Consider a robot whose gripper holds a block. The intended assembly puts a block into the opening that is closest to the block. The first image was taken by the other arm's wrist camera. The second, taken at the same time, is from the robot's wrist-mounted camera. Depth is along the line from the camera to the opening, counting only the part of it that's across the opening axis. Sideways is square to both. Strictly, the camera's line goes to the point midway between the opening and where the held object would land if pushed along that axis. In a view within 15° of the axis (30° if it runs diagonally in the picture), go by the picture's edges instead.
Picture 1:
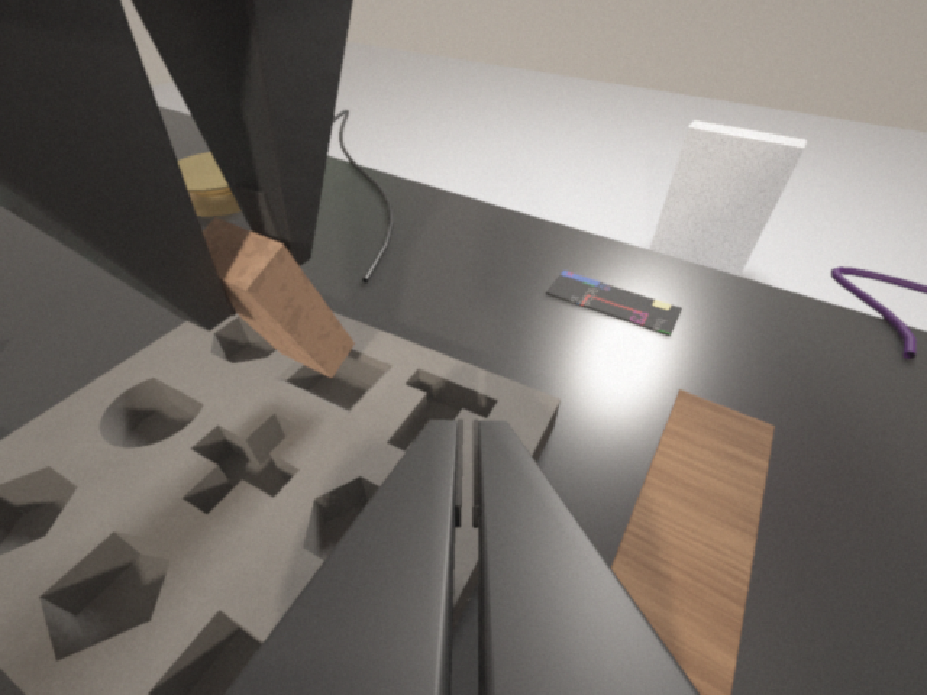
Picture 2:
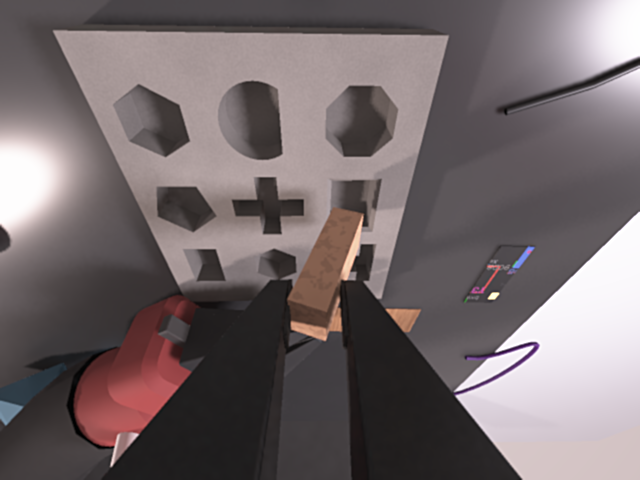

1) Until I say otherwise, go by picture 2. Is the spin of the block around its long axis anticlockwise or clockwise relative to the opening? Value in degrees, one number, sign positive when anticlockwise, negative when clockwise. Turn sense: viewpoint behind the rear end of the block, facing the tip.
0
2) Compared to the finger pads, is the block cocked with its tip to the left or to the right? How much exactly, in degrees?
Right, 19°
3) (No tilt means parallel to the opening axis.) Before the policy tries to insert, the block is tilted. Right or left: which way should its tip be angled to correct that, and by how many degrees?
Left, 21 degrees
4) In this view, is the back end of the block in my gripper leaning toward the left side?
Yes
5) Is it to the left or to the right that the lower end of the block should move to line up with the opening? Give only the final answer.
Right
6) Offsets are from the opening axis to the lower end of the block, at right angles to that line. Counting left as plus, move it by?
-4.1 mm
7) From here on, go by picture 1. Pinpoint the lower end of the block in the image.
(317, 348)
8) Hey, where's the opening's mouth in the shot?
(334, 372)
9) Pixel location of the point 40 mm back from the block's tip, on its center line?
(250, 274)
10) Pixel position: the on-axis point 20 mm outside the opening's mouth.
(322, 328)
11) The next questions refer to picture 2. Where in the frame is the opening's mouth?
(351, 207)
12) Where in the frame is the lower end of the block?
(346, 227)
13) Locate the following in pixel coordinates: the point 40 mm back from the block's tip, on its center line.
(316, 300)
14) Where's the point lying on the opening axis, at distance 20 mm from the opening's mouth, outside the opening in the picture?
(356, 234)
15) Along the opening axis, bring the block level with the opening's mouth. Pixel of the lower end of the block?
(343, 208)
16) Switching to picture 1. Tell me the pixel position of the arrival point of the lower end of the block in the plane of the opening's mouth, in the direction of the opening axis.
(327, 380)
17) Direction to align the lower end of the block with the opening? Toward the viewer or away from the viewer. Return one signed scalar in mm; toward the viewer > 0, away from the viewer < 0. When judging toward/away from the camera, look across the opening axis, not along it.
-2.8
